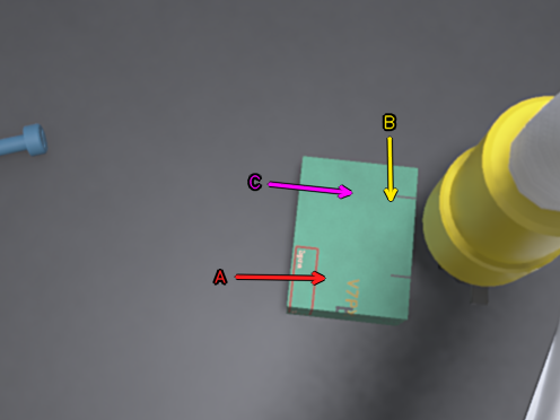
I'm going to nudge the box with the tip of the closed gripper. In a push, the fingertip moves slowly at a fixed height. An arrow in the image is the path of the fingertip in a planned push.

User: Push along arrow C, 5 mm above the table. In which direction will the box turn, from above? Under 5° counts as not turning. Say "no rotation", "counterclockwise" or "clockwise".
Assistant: clockwise
